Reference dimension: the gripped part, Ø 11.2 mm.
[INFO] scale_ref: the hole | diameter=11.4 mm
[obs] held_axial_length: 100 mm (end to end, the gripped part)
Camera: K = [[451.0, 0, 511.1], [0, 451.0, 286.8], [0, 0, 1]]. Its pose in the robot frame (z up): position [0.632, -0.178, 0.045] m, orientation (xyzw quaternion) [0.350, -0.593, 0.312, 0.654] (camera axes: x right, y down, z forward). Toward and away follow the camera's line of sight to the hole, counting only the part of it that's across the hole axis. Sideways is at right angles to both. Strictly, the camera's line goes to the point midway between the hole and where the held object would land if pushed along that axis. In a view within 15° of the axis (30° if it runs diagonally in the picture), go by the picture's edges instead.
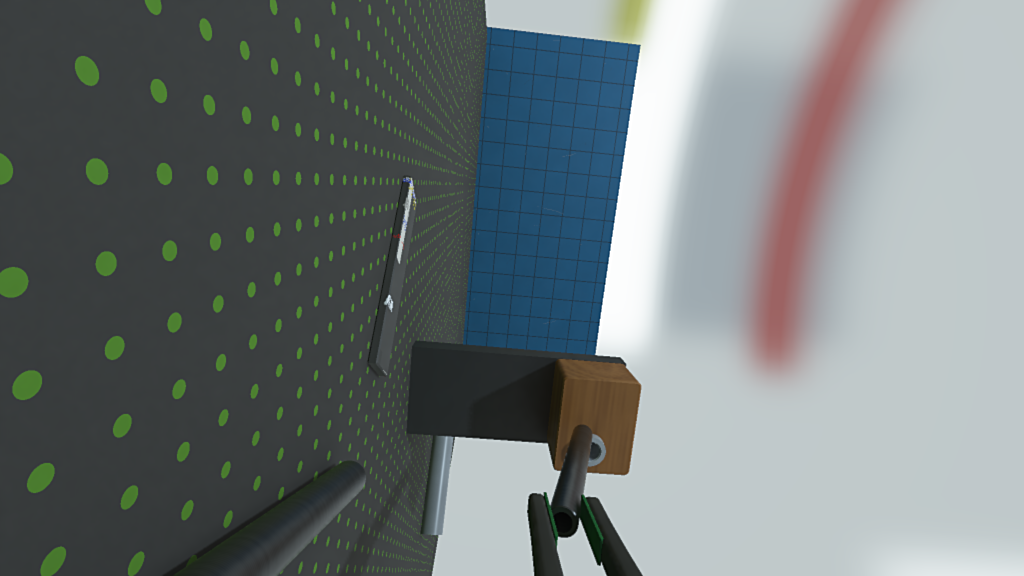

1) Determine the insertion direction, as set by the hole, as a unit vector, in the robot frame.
[-0.42, -0.91, 0.00]
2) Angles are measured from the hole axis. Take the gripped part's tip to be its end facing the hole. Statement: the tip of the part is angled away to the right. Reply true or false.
true
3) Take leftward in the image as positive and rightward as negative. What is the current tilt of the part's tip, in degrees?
-10°
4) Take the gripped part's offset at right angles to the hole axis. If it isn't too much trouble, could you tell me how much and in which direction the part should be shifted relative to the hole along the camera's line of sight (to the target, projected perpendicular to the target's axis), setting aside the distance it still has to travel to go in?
15.3 mm away from the camera
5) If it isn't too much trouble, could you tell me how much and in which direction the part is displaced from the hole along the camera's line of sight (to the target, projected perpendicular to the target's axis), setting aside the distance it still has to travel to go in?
15.3 mm toward the camera
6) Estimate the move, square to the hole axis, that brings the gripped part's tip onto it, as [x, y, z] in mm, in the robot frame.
[-12.2, 5.7, 7.4]
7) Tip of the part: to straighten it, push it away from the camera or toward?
Toward
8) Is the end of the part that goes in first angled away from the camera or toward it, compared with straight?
away
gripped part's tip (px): (582, 434)
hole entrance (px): (590, 451)
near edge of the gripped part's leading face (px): (579, 424)
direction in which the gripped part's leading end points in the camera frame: [0.22, 0.01, 0.97]
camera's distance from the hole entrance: 28.2 cm
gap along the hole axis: 5.9 mm
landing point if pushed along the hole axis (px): (580, 429)
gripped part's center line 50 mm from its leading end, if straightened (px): (603, 487)
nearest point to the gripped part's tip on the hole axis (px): (592, 457)
